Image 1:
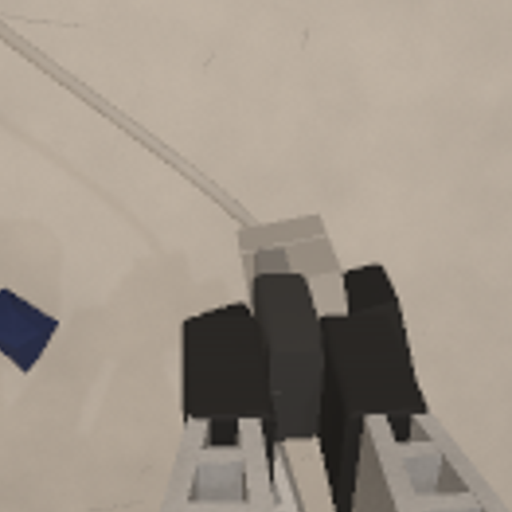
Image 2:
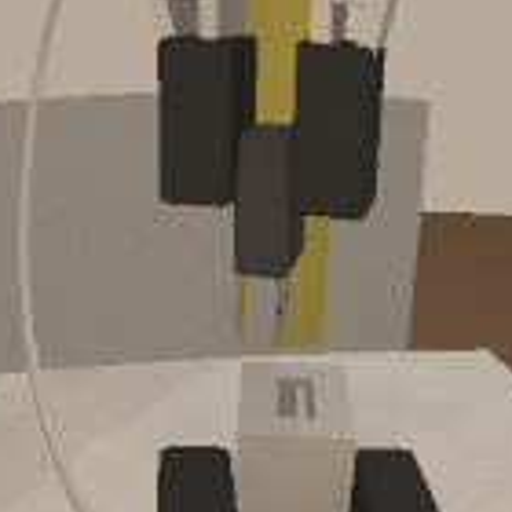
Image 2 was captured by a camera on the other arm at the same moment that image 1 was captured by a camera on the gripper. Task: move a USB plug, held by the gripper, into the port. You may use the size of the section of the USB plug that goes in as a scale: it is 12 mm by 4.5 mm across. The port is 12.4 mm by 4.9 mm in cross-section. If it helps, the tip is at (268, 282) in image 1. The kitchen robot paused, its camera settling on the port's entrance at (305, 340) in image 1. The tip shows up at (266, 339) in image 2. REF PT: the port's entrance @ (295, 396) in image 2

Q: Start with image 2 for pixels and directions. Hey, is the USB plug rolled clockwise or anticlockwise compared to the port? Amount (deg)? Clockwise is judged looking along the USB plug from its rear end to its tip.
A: 12° clockwise

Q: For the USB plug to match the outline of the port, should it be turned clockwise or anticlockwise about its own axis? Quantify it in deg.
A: 12° anticlockwise

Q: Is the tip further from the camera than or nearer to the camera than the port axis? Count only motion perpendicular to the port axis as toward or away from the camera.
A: further

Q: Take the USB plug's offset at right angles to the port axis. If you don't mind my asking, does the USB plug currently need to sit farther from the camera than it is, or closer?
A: closer
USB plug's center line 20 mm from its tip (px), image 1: (284, 349)
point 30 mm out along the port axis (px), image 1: (334, 451)
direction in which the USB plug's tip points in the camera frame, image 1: [-0.01, -0.57, 0.82]
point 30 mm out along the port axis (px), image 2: (308, 181)
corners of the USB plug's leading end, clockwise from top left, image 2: (260, 323), (288, 327), (273, 355), (242, 351)
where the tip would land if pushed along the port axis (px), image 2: (265, 356)
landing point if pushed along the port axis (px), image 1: (266, 273)
